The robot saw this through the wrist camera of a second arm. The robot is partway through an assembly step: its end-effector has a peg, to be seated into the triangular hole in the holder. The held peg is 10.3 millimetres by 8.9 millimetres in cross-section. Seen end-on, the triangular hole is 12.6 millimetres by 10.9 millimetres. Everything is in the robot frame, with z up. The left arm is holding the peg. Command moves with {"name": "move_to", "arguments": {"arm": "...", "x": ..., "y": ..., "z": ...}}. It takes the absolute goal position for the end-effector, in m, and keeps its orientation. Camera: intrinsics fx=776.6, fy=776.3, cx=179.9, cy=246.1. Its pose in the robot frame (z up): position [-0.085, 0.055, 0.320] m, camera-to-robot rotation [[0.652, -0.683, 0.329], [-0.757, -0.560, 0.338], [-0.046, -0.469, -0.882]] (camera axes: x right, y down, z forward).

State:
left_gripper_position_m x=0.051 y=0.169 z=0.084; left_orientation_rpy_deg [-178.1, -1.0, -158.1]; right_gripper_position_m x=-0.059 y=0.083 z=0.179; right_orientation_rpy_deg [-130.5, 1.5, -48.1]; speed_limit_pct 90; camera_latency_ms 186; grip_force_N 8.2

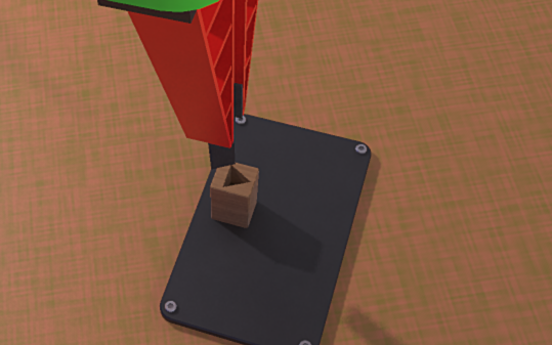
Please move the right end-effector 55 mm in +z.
{"name": "move_to", "arguments": {"arm": "right", "x": -0.059, "y": 0.083, "z": 0.234}}
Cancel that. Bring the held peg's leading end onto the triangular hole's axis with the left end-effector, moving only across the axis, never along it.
{"name": "move_to", "arguments": {"arm": "left", "x": 0.058, "y": 0.168, "z": 0.084}}
